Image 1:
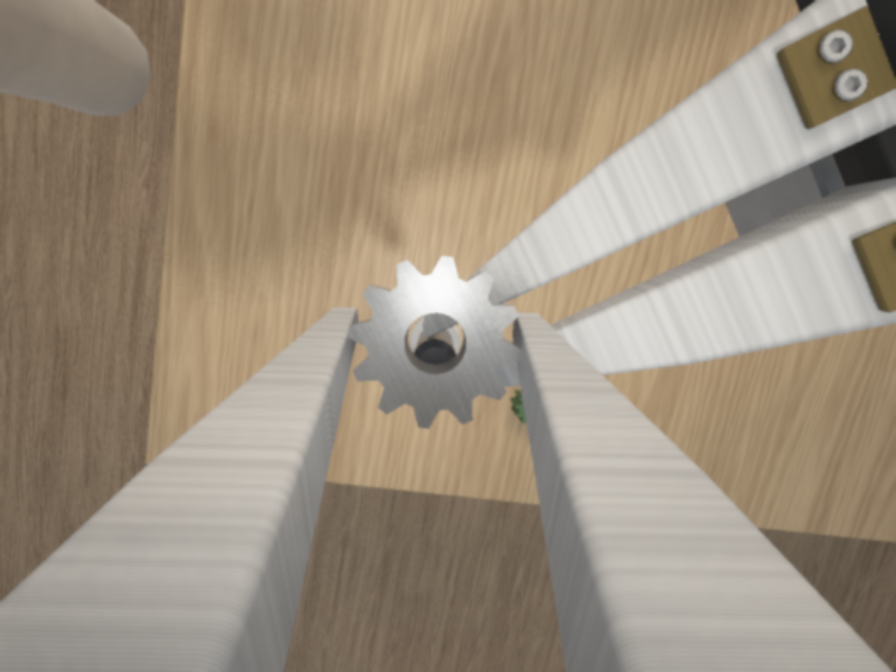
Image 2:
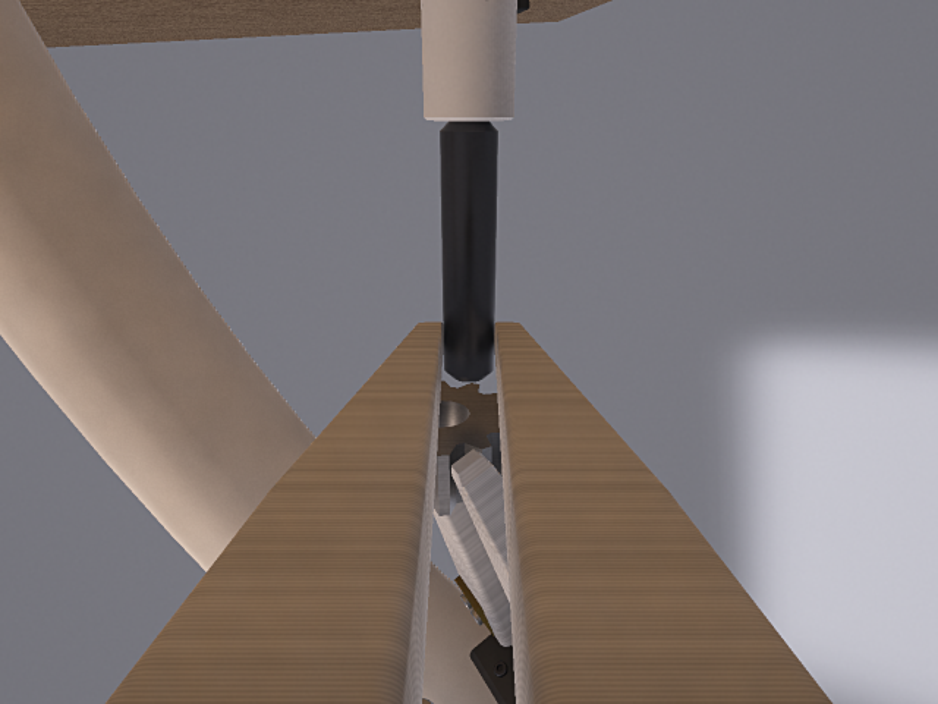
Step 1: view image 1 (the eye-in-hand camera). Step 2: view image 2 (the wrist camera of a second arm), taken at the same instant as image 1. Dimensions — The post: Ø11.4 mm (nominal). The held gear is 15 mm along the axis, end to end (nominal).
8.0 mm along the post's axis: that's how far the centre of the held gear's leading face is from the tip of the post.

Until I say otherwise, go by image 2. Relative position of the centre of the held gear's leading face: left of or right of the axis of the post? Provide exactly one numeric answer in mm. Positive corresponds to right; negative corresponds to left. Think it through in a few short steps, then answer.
Leading end at (441, 413), post at (469, 375)
Gap along the axis ≈ 8.0 mm
Pushed straight on, it lands at (440, 381)
Its miss has a component of 28.2 px left
Scale that way ≈ 4.47 px/mm
Offset = 28.2 / 4.47 = 6.3 mm
Answer: -6.3
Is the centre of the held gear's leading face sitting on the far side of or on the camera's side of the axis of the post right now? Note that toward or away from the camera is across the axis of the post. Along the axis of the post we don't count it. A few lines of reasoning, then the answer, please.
Leading end at (441, 413), post at (469, 375)
Gap along the axis ≈ 8.0 mm
Pushed straight on, it lands at (440, 381)
Its miss has a component of 5.8 px towards the camera
Scale that way ≈ 1.86 px/mm
Offset = 5.8 / 1.86 = 3.1 mm
Answer: Camera's side
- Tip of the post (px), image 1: (434, 362)
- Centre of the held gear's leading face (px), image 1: (435, 337)
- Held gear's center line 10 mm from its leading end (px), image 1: (435, 341)
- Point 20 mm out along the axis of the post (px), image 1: (434, 375)
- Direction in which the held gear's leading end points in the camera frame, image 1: [-0.02, -0.09, 1.00]
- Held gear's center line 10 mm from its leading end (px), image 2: (442, 451)
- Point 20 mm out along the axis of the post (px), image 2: (469, 451)
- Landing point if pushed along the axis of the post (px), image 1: (435, 334)
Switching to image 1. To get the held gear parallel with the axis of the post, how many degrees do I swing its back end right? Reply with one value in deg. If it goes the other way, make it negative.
0
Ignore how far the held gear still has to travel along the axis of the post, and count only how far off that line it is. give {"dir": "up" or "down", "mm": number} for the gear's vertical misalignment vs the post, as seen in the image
{"dir": "up", "mm": 7.0}
